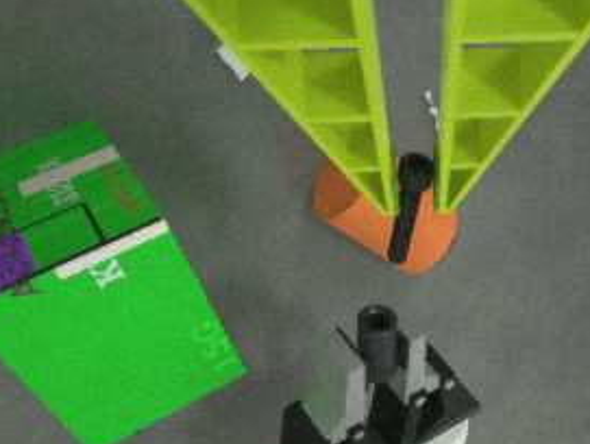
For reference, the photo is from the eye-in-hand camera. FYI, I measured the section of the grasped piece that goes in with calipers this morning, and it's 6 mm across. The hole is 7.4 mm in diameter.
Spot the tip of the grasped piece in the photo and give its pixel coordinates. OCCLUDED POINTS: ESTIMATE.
(396, 257)
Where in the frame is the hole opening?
(377, 318)
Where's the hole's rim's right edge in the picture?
(388, 319)
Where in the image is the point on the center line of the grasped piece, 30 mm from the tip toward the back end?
(414, 177)
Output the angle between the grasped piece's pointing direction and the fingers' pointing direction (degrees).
29 degrees
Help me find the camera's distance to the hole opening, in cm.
21.1 cm
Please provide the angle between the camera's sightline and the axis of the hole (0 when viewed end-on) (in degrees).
42 degrees
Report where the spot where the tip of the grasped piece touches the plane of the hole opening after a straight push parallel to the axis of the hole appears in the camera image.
(393, 316)
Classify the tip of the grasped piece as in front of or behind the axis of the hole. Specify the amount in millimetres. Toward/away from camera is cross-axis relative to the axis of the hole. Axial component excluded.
Behind, 1.4 mm
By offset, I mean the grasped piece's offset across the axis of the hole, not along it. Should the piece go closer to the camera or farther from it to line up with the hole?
Closer
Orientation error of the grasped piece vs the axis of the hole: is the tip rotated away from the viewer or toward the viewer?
Away
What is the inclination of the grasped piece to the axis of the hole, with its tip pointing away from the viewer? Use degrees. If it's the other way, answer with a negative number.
4
